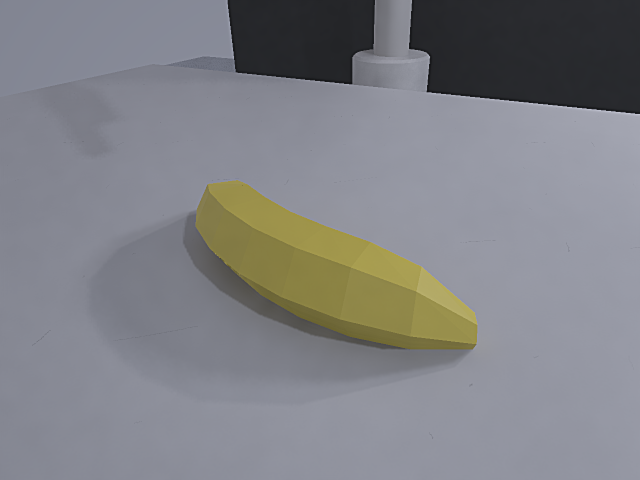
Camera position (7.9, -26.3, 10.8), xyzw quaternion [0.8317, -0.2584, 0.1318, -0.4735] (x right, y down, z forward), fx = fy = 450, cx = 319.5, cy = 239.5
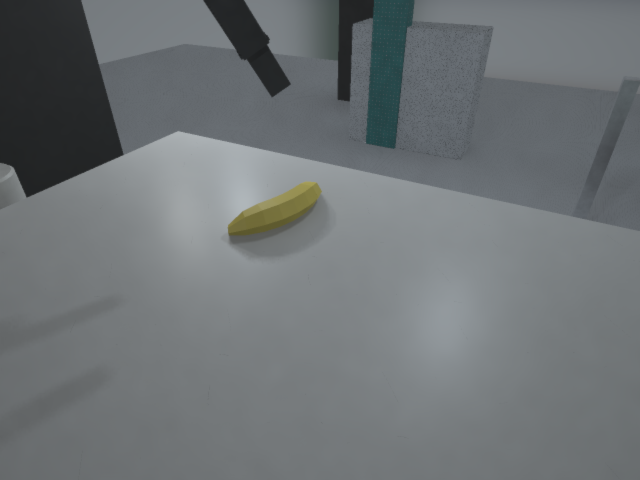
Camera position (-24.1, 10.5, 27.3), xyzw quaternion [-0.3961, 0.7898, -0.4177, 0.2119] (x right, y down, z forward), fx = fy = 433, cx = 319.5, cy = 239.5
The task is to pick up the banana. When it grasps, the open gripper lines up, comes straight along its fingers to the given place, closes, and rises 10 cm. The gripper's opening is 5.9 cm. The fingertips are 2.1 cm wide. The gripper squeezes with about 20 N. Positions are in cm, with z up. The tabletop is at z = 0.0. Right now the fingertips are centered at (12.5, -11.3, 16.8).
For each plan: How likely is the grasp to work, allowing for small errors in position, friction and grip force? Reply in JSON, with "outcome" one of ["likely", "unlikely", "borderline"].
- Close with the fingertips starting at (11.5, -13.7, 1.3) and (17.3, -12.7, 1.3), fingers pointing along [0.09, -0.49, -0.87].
{"outcome": "likely"}
